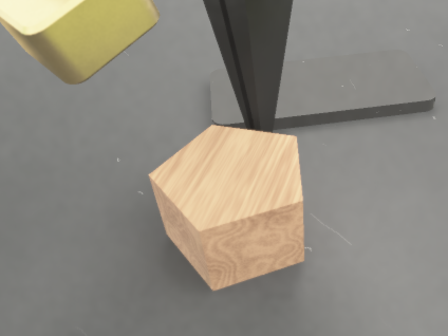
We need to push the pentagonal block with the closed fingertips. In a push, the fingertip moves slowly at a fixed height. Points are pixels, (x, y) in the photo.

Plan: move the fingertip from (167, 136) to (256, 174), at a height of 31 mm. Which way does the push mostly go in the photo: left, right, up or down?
right

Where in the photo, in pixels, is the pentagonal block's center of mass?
(236, 201)

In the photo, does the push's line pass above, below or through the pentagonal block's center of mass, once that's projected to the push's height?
Above it

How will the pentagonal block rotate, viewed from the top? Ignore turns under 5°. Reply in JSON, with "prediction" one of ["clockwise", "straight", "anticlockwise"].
{"prediction": "clockwise"}
